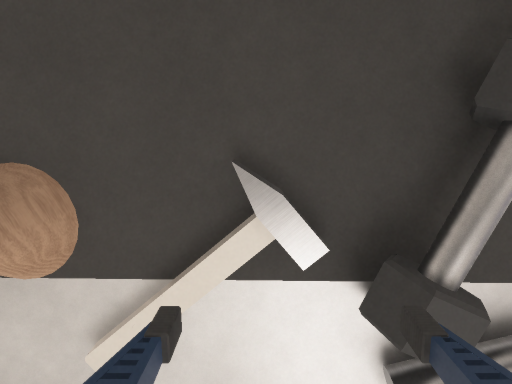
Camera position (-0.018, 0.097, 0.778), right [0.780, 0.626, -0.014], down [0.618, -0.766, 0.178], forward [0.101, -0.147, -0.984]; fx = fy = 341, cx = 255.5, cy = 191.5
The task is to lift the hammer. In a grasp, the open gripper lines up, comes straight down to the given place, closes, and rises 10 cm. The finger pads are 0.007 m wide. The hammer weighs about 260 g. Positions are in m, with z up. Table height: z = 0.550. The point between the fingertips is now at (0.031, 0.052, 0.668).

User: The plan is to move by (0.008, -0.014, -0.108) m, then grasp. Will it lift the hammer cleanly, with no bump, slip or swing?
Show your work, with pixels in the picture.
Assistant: Open fingertips: (215, 253) and (330, 252)
Their height above the table: 0.010 m
Way in: a finger hits the hammer at (203, 260).
Answer: No.

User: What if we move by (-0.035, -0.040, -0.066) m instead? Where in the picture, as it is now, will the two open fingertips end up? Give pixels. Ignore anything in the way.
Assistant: (114, 268) and (253, 267)

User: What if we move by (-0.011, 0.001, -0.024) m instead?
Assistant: (175, 271) and (359, 270)

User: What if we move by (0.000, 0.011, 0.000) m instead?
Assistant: (200, 296) and (421, 295)

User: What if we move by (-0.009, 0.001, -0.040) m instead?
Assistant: (187, 259) and (353, 258)
